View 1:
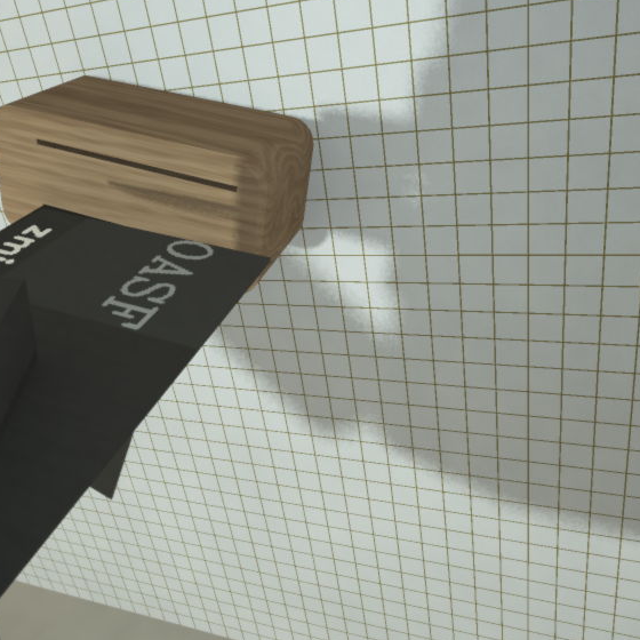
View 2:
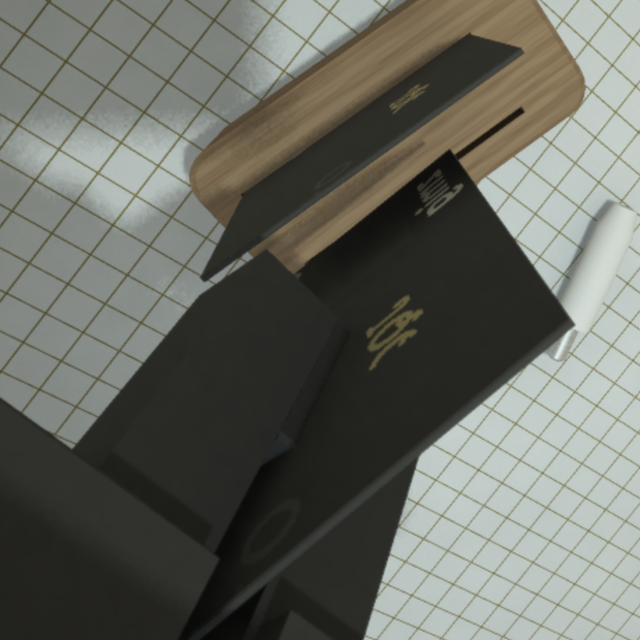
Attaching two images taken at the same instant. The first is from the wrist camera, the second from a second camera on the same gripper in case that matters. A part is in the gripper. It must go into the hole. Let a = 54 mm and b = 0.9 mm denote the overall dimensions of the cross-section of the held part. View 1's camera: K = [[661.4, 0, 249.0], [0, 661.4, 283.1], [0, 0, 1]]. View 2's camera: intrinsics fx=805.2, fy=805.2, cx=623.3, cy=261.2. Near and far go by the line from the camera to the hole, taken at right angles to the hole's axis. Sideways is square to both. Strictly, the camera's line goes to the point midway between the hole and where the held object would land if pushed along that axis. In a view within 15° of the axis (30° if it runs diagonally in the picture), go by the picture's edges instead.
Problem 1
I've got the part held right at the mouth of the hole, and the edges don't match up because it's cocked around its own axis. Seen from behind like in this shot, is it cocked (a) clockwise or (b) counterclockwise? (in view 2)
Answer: b
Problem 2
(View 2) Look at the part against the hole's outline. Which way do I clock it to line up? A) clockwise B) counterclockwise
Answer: A
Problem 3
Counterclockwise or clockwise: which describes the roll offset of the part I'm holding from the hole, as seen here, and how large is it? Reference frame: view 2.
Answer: Counterclockwise, 3°.
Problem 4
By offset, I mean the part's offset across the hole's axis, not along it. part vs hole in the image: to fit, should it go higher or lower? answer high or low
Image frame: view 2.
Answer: high
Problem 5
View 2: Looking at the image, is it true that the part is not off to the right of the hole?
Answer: Yes
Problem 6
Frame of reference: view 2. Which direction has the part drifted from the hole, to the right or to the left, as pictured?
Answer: It has drifted to the left.
